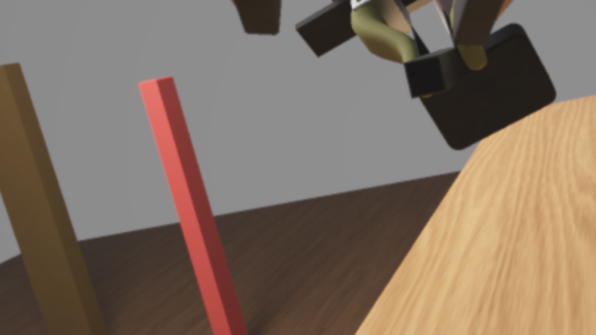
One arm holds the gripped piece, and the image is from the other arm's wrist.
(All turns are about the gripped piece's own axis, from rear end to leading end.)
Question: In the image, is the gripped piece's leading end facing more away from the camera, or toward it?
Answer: Toward

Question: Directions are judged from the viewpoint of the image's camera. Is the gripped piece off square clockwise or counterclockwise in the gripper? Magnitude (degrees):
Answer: 16.0 degrees clockwise
